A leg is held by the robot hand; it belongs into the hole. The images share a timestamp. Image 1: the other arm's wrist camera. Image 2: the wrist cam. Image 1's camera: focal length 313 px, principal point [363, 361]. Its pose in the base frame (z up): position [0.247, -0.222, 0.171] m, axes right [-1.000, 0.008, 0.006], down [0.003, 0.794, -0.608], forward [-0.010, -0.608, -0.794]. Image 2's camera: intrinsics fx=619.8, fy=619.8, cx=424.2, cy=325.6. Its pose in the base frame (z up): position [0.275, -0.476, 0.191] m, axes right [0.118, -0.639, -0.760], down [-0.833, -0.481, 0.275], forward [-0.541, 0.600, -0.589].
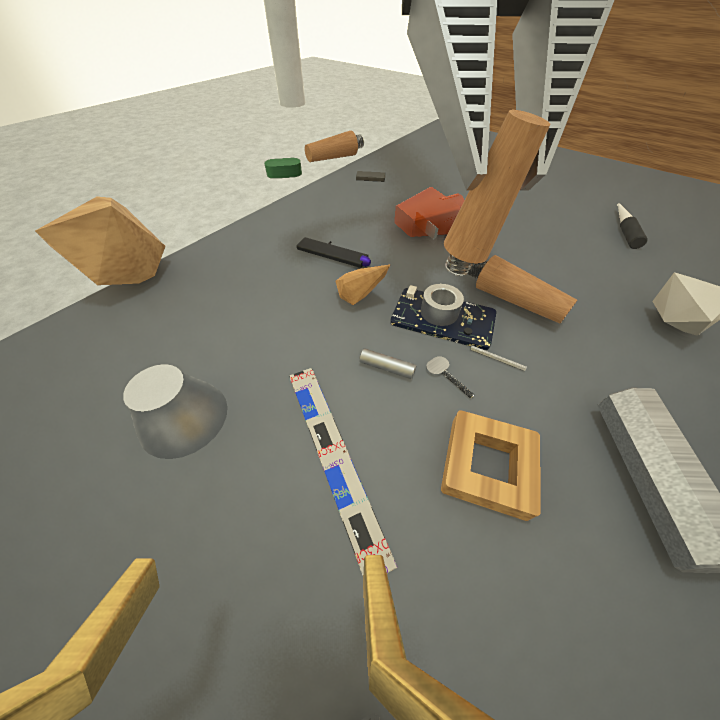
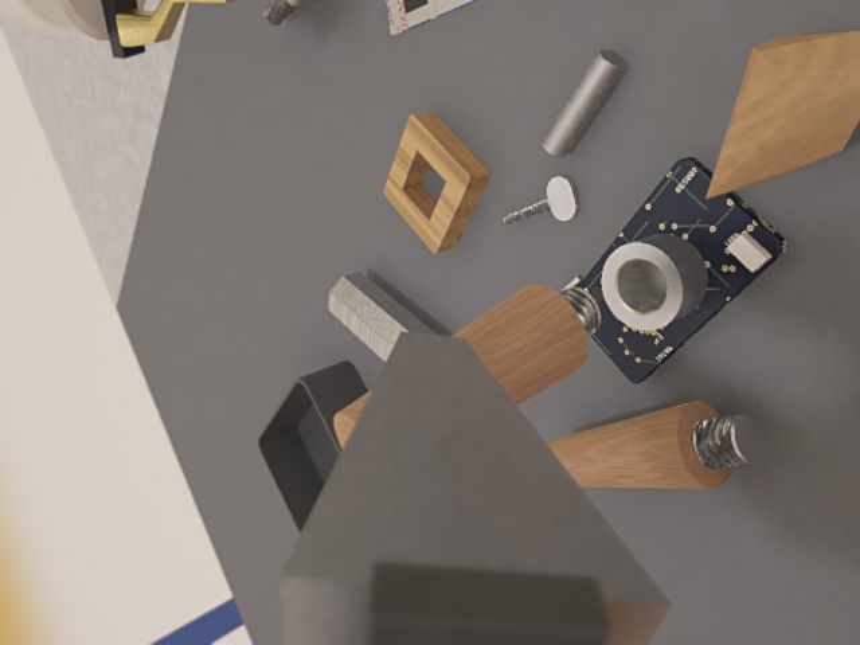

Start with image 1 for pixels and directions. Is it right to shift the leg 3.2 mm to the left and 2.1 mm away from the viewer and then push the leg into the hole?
No. Swing the leg's back end 9 degrees to the left and 4 degrees toward the viewer, pivoting on its tip. Then make that move, and guide it straight in.
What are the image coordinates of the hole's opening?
[443, 296]
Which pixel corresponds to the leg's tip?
[456, 268]
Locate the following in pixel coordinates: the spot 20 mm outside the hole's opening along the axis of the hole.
[449, 273]
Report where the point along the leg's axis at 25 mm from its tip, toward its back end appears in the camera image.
[473, 233]
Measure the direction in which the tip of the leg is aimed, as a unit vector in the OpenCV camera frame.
[-0.17, 0.60, 0.78]
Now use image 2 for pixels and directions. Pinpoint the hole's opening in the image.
[639, 287]
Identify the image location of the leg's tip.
[580, 309]
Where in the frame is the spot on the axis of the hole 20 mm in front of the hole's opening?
[602, 303]
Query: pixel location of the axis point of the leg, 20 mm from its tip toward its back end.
[535, 338]
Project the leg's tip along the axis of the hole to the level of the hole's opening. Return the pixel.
[629, 289]
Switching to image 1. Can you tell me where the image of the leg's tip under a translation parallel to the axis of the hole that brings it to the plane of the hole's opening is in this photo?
[447, 299]
